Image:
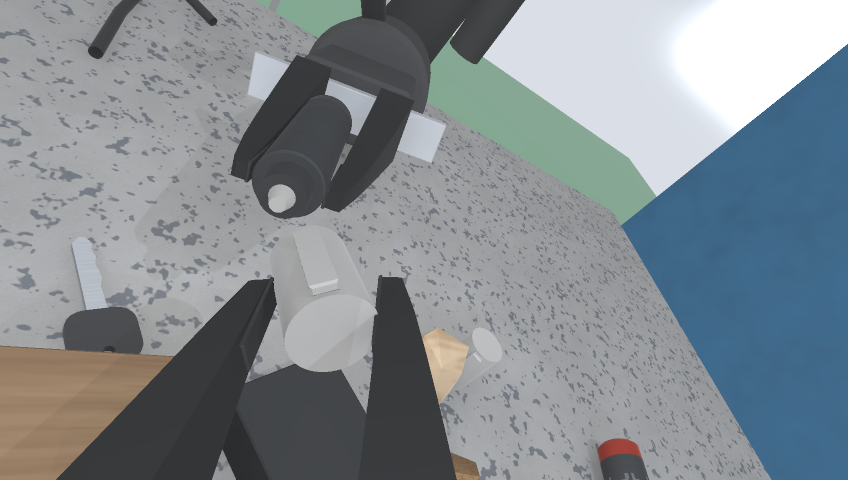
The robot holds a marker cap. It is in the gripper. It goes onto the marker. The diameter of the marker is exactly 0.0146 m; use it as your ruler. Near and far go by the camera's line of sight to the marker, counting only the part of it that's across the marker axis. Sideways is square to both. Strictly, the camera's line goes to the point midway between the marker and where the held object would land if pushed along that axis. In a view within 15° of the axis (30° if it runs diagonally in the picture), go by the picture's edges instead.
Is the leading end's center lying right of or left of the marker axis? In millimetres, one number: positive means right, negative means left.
+12.7

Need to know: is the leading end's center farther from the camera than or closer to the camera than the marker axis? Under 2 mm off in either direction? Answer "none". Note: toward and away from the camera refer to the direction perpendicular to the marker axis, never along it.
Farther

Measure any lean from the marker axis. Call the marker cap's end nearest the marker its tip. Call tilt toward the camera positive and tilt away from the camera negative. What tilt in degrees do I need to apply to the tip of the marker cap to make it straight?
+10°

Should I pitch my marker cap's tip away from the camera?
No.

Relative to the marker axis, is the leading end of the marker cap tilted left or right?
Left

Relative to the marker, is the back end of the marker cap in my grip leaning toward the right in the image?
Yes

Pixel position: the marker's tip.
(277, 205)

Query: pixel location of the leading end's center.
(309, 258)

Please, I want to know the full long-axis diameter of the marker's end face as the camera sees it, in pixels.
18 px

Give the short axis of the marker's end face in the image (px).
15 px

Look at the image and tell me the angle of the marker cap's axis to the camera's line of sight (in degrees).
31 degrees

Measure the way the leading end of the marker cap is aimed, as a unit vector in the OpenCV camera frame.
[-0.36, -0.46, 0.81]

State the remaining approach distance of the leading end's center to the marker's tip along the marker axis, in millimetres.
9.9 mm

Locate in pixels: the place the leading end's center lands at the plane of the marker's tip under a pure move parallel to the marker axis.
(316, 239)
